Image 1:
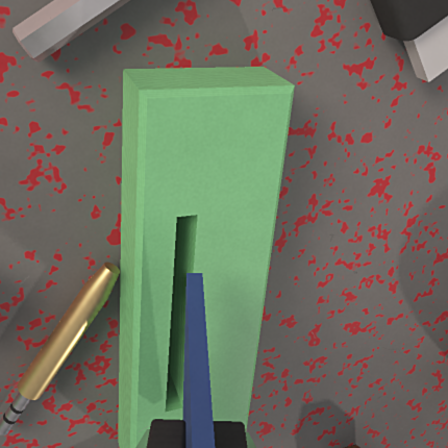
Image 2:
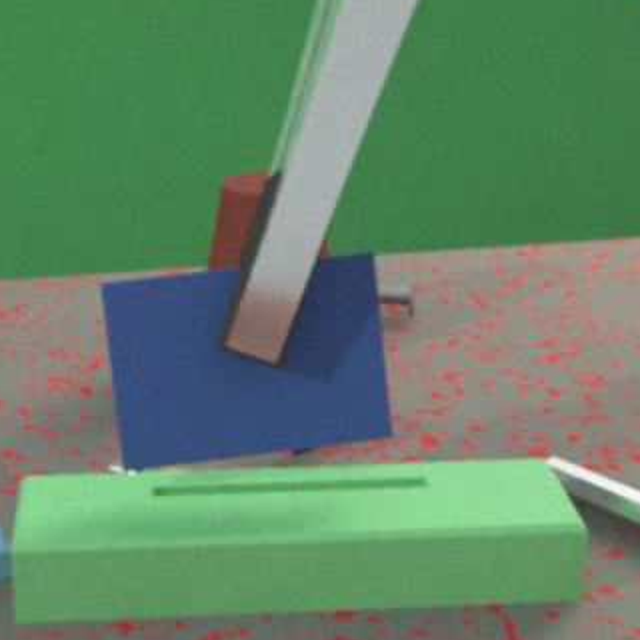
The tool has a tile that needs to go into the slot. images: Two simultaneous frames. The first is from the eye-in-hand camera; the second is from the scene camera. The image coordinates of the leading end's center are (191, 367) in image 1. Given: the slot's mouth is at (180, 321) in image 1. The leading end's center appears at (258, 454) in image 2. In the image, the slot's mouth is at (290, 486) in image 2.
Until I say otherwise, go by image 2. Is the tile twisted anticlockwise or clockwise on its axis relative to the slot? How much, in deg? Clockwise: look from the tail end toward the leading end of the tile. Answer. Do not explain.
anticlockwise, 3 degrees
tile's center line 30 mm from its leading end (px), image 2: (241, 303)
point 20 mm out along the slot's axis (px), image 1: (209, 388)
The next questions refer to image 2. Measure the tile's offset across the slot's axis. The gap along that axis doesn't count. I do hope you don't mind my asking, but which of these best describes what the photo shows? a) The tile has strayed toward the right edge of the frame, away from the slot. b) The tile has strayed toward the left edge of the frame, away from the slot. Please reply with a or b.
b
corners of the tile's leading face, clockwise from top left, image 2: (123, 470), (389, 436), (393, 438), (123, 472)
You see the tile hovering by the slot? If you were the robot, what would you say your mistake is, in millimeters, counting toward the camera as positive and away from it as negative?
+1 mm
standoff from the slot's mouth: 8 mm
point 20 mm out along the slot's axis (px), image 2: (290, 394)
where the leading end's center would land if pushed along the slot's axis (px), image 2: (258, 489)
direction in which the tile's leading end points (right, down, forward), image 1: [-0.05, -0.47, 0.88]
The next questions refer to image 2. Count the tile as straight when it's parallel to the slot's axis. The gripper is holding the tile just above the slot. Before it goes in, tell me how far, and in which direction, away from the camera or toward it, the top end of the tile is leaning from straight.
15 degrees, away from the camera
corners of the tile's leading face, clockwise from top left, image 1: (186, 272), (202, 272), (194, 443), (181, 443)
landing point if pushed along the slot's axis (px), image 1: (181, 342)
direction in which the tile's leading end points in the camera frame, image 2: [0.11, 0.99, 0.11]
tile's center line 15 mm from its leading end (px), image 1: (193, 429)
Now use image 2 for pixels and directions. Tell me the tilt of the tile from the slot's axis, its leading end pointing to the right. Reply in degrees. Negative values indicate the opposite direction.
6
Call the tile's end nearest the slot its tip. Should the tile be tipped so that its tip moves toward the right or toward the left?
Its tip should move toward the left.
